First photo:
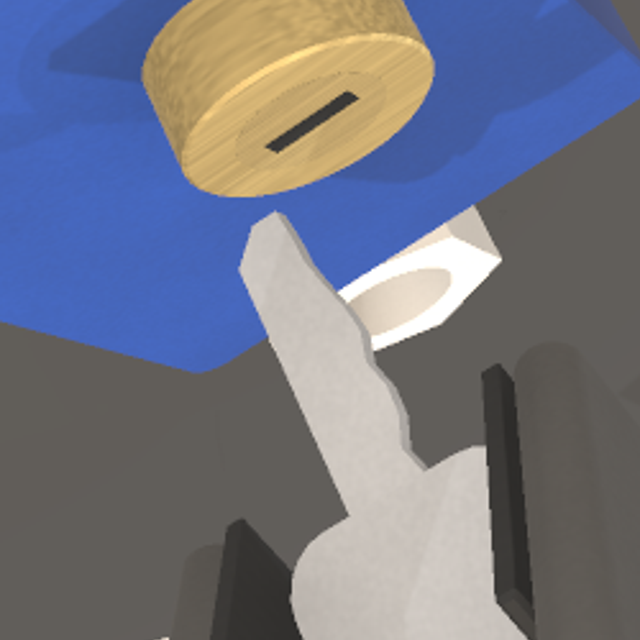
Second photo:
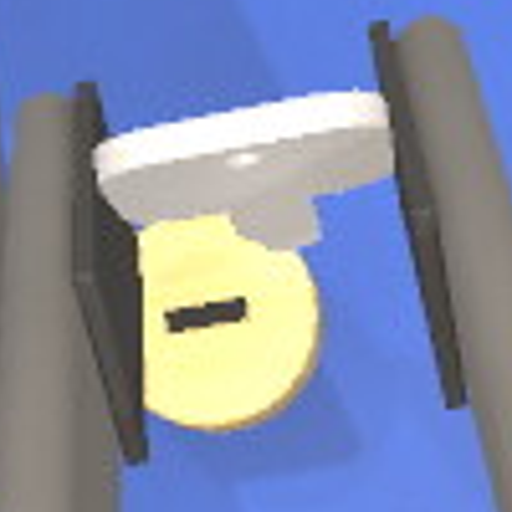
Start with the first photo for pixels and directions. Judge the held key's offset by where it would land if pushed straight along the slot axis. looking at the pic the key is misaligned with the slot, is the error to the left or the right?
to the left
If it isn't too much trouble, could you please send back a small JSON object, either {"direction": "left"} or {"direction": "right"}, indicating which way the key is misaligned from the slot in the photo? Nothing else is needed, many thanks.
{"direction": "left"}
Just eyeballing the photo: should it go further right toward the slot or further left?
It should go further right.
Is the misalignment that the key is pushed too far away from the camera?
Yes
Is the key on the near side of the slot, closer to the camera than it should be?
No
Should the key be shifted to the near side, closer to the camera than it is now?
Yes
